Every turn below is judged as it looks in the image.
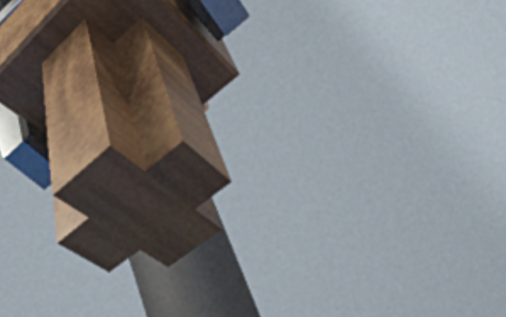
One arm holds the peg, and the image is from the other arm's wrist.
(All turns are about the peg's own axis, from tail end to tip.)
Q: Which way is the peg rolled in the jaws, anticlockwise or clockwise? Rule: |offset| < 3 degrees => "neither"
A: anticlockwise
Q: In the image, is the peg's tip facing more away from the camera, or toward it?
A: toward
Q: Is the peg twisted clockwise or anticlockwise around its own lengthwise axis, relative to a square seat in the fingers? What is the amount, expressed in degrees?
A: 6 degrees anticlockwise
